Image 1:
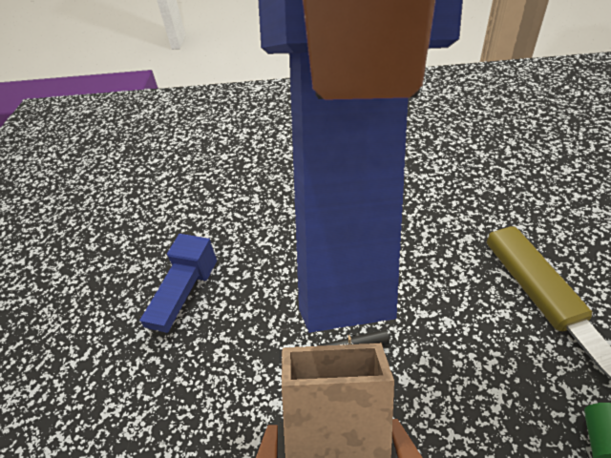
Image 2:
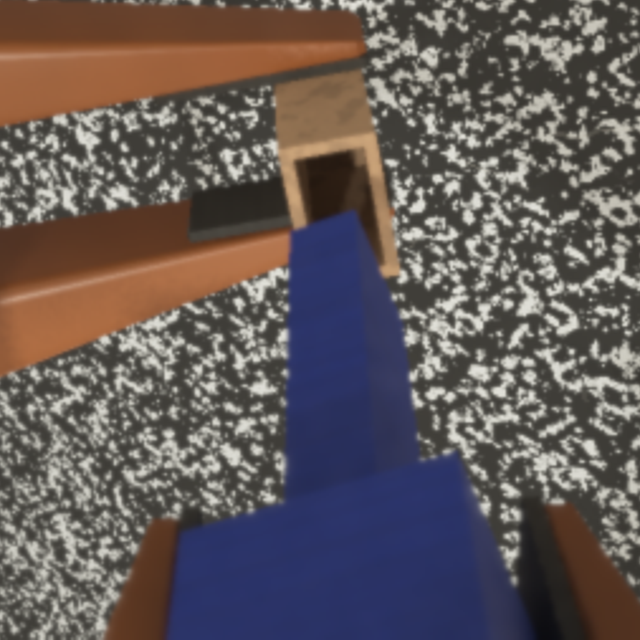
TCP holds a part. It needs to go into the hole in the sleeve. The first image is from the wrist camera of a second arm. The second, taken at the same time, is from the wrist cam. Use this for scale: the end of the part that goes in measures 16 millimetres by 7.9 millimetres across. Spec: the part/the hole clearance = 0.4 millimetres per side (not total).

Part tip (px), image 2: (346, 277)

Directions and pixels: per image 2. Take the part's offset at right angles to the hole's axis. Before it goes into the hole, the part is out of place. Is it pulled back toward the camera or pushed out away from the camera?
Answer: Pushed out

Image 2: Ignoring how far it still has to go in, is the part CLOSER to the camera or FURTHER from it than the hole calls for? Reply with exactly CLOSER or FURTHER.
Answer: FURTHER
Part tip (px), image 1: (346, 313)

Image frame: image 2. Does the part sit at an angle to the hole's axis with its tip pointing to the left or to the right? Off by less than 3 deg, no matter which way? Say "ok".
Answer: ok

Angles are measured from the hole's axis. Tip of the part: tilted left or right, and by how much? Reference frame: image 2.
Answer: Right by 2°
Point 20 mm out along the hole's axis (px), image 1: (333, 266)
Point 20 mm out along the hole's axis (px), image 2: (353, 307)

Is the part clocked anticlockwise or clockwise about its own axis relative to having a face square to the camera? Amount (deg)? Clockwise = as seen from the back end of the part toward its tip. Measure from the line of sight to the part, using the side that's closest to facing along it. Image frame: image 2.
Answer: 17 deg anticlockwise
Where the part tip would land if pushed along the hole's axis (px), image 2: (340, 229)

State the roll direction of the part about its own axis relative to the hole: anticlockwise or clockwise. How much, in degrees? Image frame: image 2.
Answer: 11 deg anticlockwise
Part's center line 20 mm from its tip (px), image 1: (347, 209)
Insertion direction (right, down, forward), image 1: [0.03, 0.95, 0.32]
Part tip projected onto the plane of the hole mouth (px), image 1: (346, 363)
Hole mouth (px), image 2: (340, 213)
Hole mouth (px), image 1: (334, 363)
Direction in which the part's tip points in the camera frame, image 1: [0.03, 0.93, 0.36]

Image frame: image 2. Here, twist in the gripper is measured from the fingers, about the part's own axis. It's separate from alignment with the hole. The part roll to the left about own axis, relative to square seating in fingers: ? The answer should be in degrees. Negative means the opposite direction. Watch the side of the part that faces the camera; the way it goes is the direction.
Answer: 20
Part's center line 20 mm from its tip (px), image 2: (354, 390)

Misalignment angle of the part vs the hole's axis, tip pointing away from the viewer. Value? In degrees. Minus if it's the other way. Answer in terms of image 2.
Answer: 0
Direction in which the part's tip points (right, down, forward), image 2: [0.02, -0.36, 0.93]
